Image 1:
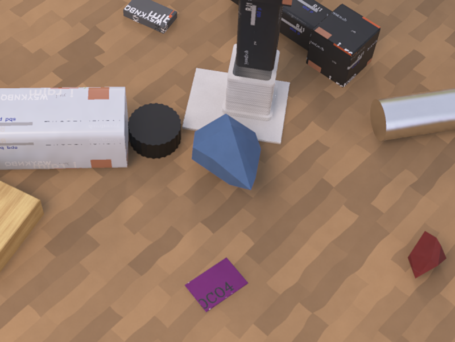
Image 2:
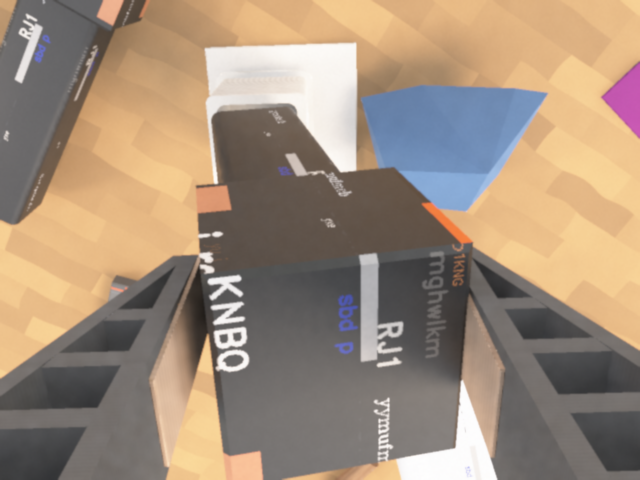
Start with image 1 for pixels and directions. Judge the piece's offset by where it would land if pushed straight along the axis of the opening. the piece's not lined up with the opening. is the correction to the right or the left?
to the left

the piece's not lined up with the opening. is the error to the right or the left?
to the right

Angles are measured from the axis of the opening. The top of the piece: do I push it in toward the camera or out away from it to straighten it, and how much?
Out away from the camera, 11 degrees

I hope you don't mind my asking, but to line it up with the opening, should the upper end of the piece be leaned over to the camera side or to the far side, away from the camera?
Far side
